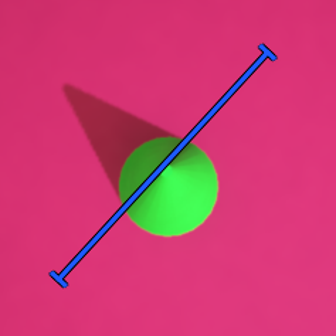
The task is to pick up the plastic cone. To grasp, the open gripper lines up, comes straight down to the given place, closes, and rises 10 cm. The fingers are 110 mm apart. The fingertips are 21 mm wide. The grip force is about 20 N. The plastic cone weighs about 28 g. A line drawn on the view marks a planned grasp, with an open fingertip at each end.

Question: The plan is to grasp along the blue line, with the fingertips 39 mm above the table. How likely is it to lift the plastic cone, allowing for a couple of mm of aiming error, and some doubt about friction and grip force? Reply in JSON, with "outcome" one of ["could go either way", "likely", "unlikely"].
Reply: {"outcome": "likely"}
